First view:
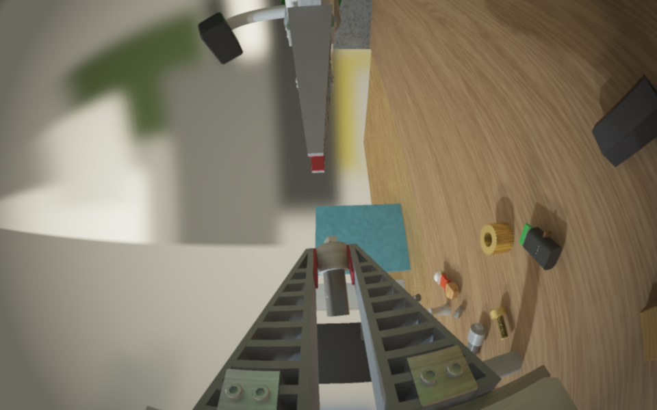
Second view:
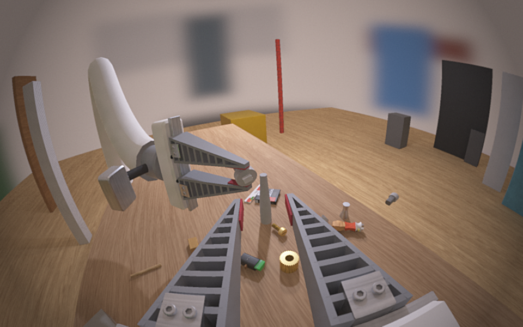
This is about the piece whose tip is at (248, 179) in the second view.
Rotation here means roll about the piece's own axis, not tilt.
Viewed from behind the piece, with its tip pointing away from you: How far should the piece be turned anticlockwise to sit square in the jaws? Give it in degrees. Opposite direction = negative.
19
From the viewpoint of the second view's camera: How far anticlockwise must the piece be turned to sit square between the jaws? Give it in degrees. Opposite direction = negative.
-19
